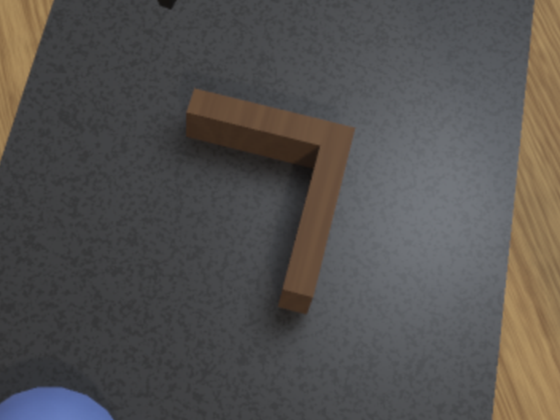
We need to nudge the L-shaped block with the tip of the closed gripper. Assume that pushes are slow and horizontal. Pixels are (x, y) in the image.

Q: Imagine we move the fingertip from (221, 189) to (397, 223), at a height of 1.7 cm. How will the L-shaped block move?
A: It slides, and turns counterclockwise by about 20° (seen from above).

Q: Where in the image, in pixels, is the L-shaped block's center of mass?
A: (290, 178)

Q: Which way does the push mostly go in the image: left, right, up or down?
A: right
